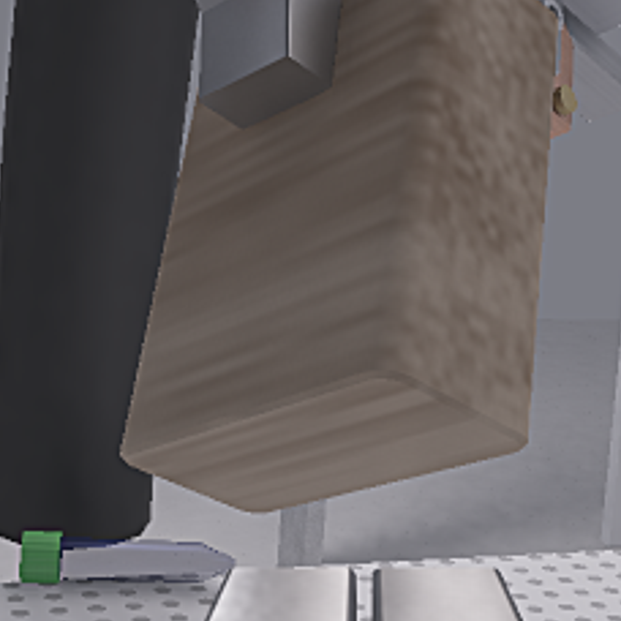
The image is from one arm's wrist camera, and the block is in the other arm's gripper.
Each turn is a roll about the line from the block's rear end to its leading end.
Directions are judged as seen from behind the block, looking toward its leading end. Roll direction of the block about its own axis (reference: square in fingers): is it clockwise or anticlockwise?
clockwise

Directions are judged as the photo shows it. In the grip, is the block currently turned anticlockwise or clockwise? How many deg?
4° anticlockwise

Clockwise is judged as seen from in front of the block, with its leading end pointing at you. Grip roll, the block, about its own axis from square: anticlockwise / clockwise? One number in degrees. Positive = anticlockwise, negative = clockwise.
4
